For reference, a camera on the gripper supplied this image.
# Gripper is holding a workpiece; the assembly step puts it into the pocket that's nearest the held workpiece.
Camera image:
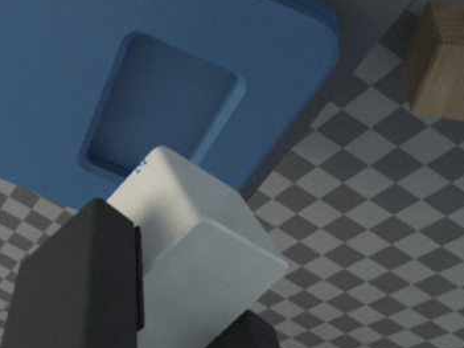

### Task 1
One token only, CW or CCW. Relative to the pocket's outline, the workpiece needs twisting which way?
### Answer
CCW

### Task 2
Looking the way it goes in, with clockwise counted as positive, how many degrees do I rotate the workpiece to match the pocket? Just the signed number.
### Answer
-23.1

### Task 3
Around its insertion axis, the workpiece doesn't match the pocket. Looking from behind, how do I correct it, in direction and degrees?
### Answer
Counter-clockwise by 23.1°

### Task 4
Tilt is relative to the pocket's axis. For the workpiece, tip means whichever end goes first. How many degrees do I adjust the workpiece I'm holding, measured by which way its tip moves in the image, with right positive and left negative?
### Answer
26.3°

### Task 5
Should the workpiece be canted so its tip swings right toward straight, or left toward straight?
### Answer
Right

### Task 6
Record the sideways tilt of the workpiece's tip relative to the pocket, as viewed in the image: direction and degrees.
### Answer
Left, 26.3°

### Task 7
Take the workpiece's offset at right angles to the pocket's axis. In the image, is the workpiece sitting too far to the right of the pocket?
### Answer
Yes

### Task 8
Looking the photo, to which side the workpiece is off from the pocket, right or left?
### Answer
Right

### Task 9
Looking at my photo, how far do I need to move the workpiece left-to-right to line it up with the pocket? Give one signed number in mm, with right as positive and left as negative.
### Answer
-3 mm

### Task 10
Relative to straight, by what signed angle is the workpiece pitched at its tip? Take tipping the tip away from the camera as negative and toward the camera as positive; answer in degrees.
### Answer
-16.4°

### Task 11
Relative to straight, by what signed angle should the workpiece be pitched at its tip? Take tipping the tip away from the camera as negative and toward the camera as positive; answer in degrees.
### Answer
+16.4°

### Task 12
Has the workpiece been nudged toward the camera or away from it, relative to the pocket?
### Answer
Toward it

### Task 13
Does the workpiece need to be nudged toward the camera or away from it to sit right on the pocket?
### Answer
Away from it
